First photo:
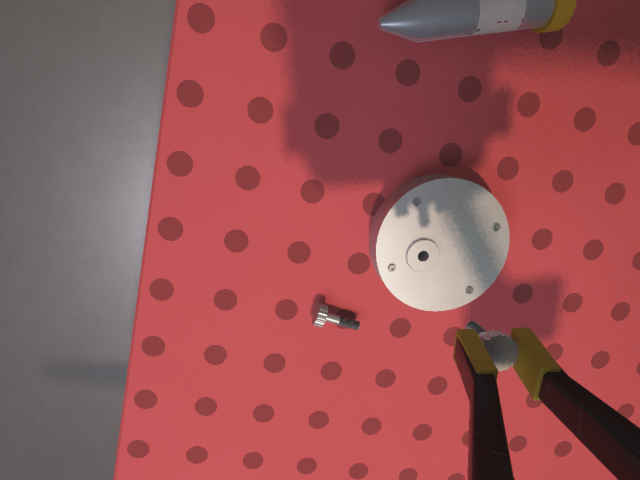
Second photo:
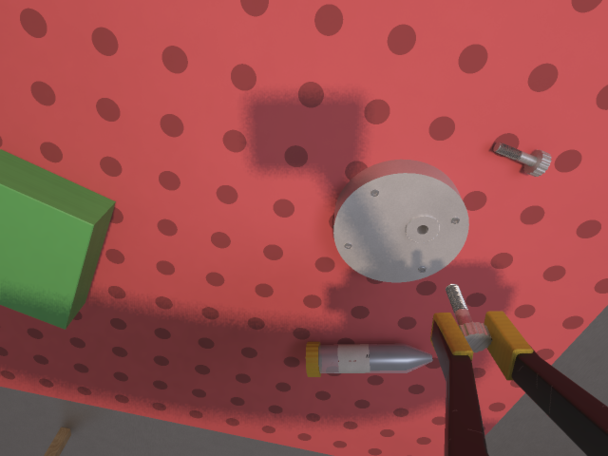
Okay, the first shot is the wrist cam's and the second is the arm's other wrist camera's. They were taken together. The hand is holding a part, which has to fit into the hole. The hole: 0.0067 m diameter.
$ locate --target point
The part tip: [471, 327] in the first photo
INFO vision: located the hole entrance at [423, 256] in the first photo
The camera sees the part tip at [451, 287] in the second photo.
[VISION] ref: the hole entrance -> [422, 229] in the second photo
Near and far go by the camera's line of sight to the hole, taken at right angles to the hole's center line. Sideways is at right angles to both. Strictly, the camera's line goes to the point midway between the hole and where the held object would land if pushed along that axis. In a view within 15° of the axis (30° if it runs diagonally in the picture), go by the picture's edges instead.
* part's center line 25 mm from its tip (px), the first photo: [495, 349]
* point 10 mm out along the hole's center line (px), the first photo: [429, 261]
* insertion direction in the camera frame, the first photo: [-0.11, -0.26, 0.96]
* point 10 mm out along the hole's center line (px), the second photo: [425, 239]
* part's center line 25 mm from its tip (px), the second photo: [470, 335]
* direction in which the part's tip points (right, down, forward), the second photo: [-0.02, -0.66, 0.75]
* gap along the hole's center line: 64.9 mm
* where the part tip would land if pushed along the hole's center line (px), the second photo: [427, 212]
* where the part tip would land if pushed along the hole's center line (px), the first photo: [421, 276]
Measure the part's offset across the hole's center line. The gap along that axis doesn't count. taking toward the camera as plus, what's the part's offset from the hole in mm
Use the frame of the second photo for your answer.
+11.3 mm
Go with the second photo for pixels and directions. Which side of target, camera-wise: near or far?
Near.
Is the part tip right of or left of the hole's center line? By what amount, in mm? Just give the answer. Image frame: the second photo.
right, 5.4 mm
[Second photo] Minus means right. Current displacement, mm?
-5.4 mm
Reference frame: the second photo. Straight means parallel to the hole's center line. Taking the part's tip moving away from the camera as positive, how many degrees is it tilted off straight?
-9°
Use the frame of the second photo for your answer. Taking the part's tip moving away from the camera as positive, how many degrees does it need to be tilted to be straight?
9°
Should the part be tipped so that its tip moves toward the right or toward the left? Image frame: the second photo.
Its tip should move toward the right.
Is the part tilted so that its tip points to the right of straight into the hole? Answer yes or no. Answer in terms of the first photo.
yes
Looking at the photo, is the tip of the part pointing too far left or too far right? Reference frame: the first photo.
It's pointing too far right.
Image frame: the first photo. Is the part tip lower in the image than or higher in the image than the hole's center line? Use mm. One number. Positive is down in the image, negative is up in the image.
12.5
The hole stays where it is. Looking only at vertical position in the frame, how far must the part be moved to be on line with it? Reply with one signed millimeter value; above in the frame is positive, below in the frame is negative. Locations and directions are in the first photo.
+12.5 mm
